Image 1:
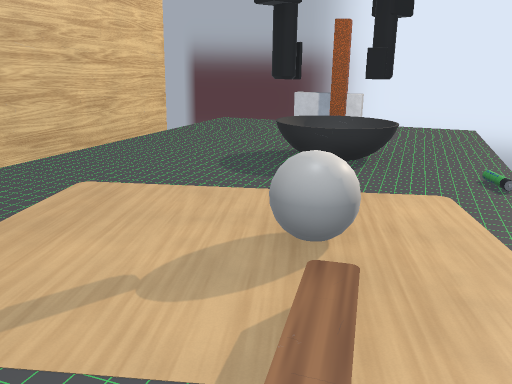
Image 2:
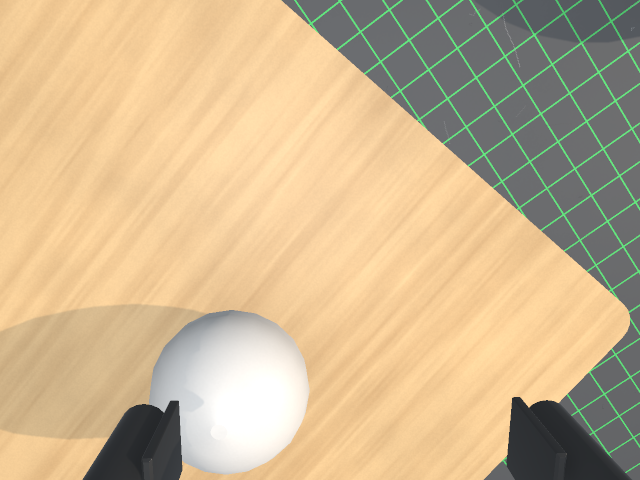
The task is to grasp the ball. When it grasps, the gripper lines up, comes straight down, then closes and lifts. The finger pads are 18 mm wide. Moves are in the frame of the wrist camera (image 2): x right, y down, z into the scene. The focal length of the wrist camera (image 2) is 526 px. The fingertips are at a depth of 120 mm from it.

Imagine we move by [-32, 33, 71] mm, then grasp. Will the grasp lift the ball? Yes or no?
No
